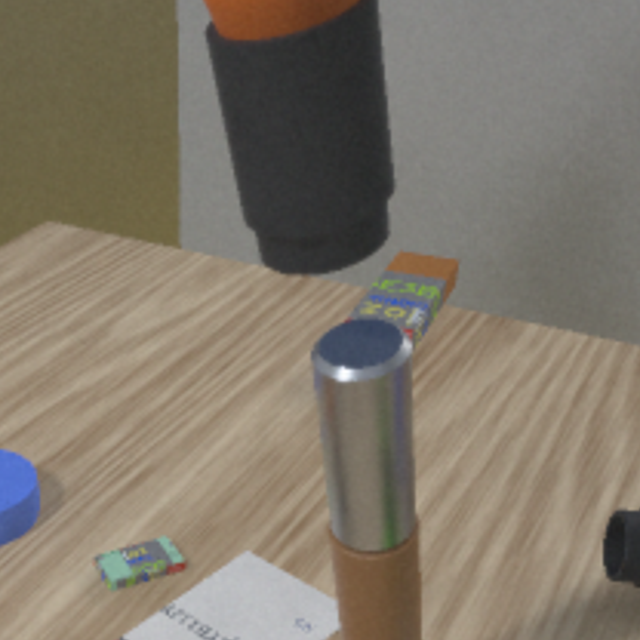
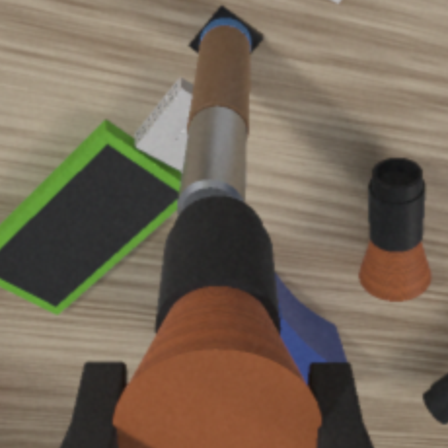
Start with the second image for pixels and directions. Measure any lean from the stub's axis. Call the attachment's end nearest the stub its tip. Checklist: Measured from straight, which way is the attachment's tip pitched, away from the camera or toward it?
The tip is pitched 3.4° away from the camera.

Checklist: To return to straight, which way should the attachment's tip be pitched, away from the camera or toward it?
The tip should be pitched 3.4° toward the camera.

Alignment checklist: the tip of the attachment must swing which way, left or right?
right

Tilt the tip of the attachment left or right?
Right

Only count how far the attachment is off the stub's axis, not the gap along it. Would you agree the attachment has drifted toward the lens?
Yes

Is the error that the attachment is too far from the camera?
No

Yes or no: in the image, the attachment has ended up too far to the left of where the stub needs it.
No

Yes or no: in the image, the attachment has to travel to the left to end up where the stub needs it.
Yes
